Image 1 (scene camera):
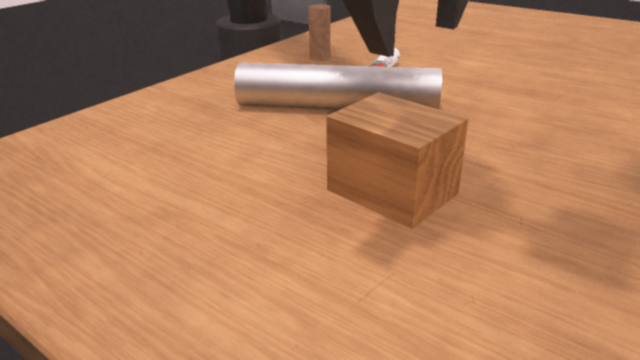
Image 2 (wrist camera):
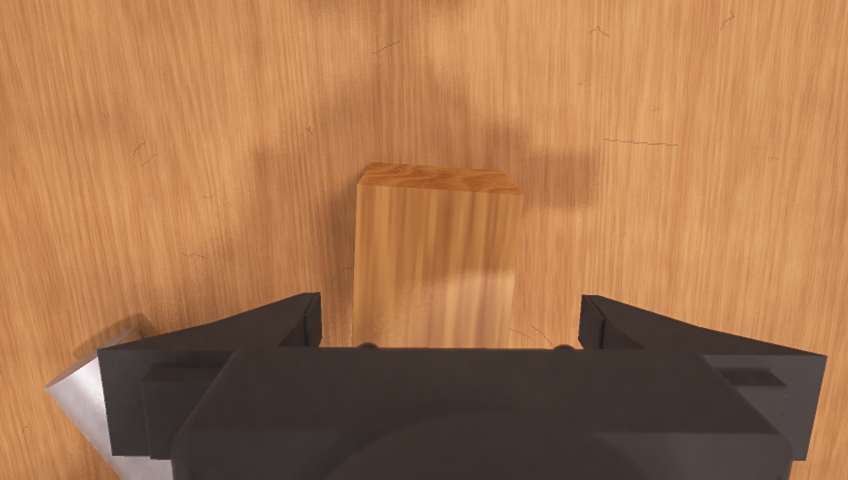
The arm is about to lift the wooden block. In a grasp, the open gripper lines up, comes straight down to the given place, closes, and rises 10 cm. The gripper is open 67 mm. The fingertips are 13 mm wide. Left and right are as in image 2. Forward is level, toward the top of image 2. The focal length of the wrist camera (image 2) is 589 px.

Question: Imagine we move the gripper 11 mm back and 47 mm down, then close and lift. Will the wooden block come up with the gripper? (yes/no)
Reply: no

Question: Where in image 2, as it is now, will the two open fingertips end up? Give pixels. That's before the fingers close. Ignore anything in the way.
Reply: [344, 293] and [540, 295]

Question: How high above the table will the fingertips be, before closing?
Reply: 62 mm
